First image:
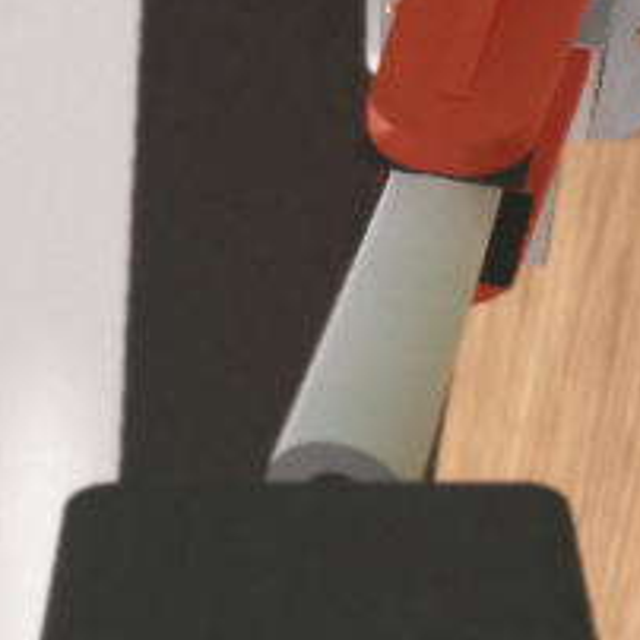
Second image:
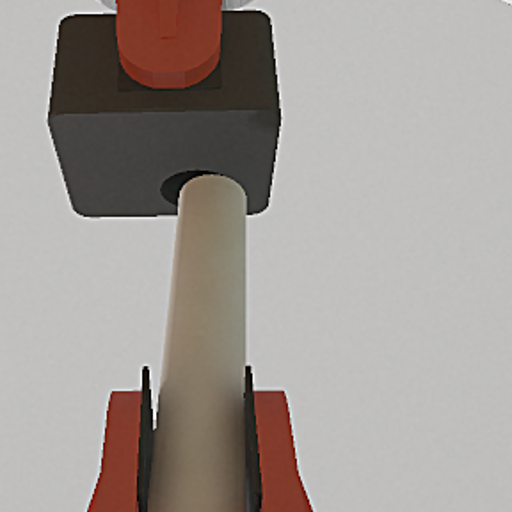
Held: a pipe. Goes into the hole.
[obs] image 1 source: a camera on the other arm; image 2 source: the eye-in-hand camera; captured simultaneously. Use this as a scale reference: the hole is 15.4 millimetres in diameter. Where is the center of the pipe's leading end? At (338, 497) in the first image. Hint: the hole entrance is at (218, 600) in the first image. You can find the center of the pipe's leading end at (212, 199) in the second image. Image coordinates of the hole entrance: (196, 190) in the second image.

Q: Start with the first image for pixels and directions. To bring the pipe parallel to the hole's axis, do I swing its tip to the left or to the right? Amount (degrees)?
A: Right, 16 deg
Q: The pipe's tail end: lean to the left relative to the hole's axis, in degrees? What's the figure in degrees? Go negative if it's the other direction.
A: -16
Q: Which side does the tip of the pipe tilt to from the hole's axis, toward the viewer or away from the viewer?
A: Toward
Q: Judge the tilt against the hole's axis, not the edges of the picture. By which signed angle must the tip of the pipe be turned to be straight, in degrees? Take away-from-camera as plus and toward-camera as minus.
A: +4°
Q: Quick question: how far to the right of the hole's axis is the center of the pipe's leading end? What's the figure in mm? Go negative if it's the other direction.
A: 9.9
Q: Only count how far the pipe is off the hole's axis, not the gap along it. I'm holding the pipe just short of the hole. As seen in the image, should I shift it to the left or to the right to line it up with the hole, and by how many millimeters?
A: To the left, 9.9 mm
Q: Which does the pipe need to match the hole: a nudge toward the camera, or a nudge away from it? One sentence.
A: It needs a nudge away from the camera.
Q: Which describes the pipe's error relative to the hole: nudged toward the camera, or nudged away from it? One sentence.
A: It's nudged toward the camera.
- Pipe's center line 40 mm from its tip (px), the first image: (427, 238)
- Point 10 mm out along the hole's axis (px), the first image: (224, 504)
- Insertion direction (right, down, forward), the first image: [-0.02, 0.62, -0.78]
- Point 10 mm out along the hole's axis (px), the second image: (197, 232)
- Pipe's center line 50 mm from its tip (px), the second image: (199, 446)
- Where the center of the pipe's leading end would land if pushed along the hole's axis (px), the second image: (211, 163)
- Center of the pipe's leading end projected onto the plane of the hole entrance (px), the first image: (340, 578)
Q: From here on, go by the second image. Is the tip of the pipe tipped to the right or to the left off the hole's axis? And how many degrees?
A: Right, 4 deg
